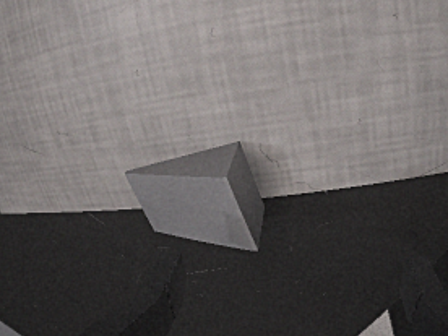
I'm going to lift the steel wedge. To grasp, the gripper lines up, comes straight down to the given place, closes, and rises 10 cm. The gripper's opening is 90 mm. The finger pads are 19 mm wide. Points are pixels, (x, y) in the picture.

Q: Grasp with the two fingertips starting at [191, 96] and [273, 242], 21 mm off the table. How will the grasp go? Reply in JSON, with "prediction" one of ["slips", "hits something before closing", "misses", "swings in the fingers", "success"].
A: {"prediction": "success"}
